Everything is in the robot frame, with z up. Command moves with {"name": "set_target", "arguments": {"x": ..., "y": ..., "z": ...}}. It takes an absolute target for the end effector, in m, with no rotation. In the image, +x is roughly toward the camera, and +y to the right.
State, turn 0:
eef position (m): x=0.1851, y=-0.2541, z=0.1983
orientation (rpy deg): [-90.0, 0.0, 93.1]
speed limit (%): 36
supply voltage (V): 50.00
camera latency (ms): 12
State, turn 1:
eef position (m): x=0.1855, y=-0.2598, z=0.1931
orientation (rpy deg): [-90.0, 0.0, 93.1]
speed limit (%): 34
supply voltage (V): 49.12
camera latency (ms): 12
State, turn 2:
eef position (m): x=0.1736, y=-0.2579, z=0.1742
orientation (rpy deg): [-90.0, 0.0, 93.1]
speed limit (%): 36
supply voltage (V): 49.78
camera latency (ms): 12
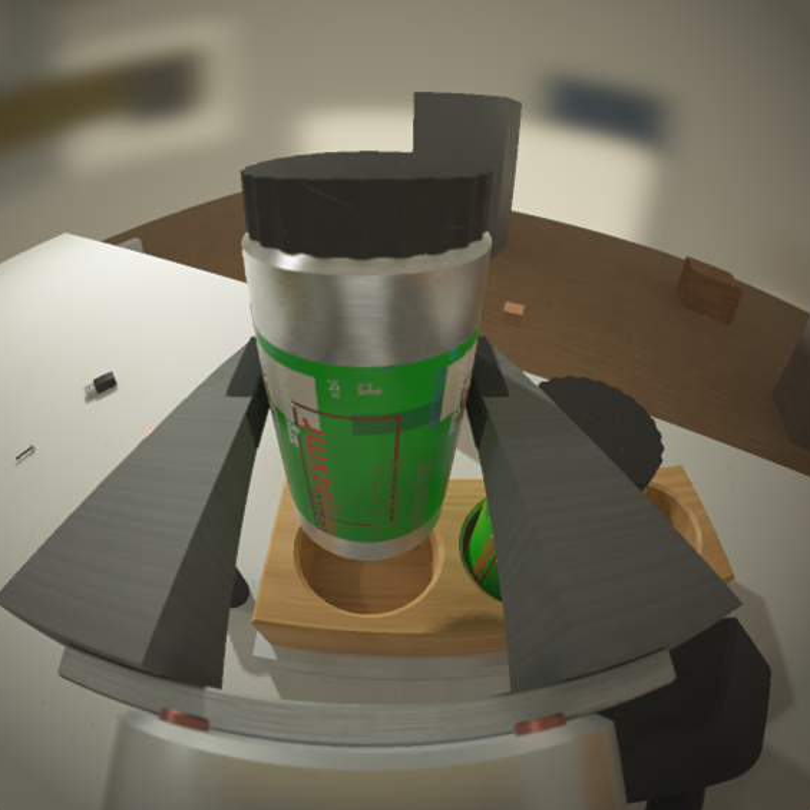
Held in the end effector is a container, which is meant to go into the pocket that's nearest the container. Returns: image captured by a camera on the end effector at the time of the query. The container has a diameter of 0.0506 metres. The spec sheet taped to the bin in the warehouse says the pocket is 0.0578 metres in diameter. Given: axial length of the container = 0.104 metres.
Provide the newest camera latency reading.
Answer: 12 ms
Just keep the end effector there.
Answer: {"name": "set_target", "arguments": {"x": 0.1736, "y": -0.2579, "z": 0.1742}}
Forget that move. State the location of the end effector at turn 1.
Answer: x=0.1855, y=-0.2598, z=0.1931
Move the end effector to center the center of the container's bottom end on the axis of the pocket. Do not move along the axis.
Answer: {"name": "set_target", "arguments": {"x": 0.1752, "y": -0.2578, "z": 0.1742}}
